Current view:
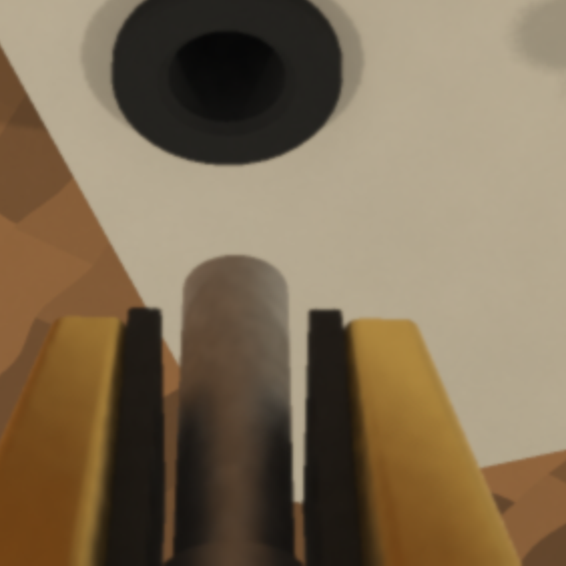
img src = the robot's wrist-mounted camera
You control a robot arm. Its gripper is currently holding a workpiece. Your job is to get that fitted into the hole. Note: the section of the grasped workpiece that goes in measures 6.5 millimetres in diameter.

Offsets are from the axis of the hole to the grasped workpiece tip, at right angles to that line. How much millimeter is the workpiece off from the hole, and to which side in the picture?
1 mm to the right
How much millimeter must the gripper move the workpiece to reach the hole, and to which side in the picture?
1 mm to the left
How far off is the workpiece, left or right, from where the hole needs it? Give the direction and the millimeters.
1 mm right
